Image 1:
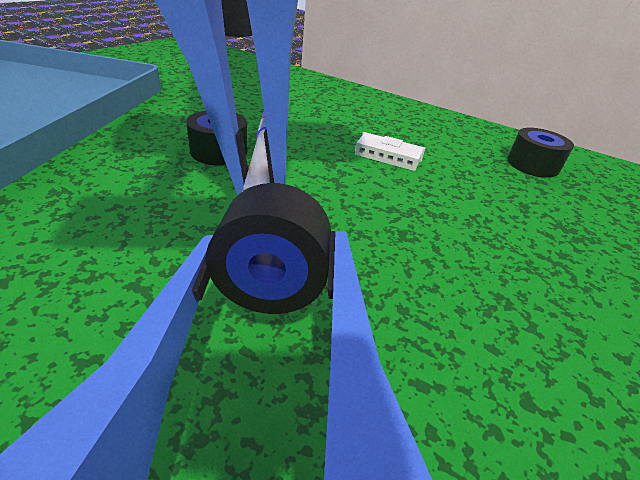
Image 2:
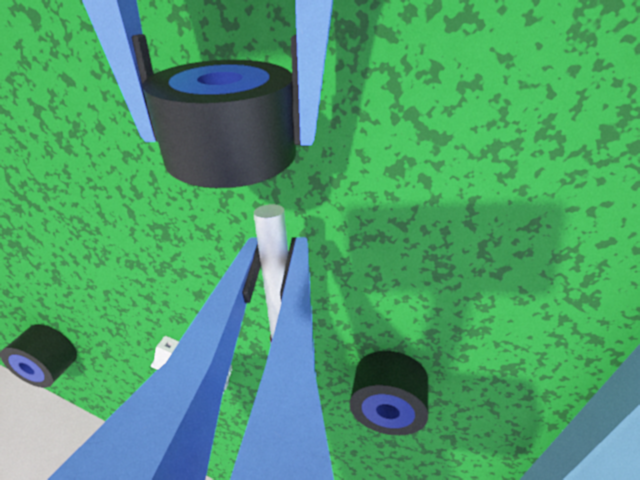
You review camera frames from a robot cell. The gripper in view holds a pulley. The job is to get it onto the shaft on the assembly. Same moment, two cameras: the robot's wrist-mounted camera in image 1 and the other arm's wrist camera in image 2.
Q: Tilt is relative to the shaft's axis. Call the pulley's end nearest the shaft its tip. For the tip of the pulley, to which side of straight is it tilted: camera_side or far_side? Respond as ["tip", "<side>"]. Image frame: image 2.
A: ["tip", "far_side"]
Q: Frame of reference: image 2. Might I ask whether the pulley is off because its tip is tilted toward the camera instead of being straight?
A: No
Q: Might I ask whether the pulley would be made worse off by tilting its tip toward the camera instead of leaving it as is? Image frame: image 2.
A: No
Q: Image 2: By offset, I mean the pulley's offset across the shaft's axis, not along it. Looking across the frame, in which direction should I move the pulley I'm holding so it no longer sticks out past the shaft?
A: To the right.
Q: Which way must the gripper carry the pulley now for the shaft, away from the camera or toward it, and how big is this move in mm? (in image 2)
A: Toward the camera, 6 mm.
